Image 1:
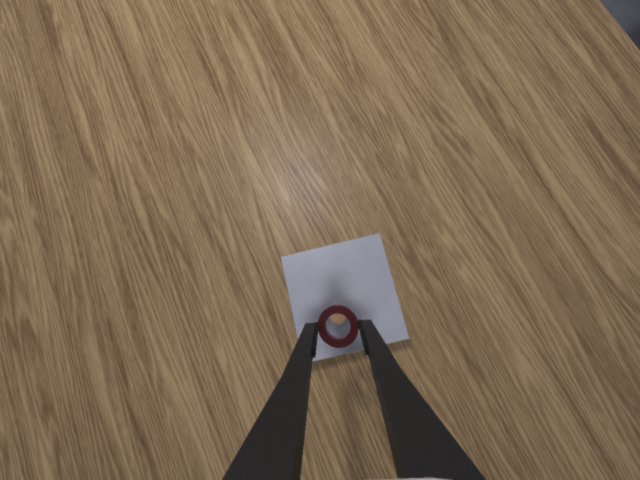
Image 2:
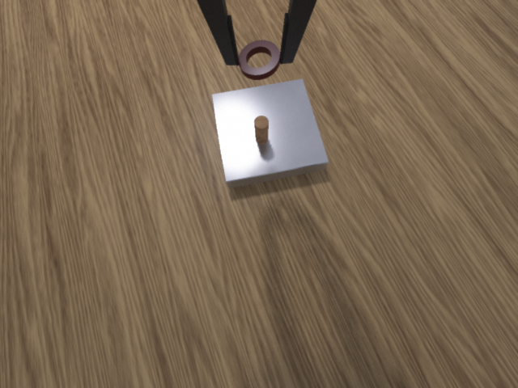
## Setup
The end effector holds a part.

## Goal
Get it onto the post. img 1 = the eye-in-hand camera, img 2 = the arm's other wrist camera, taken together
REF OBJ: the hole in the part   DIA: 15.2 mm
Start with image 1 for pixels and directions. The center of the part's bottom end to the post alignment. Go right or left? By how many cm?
Right, 0.01 cm

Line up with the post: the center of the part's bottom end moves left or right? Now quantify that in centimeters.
Right, 0.01 cm
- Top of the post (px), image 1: (337, 316)
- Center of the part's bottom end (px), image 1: (338, 324)
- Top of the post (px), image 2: (261, 121)
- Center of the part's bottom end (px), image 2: (259, 63)
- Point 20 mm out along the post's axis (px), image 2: (260, 106)
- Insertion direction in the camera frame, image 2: [0.01, 0.28, 0.96]
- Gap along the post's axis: 5.64 cm
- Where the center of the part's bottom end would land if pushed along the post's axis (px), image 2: (261, 120)
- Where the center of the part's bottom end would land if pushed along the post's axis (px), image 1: (337, 313)
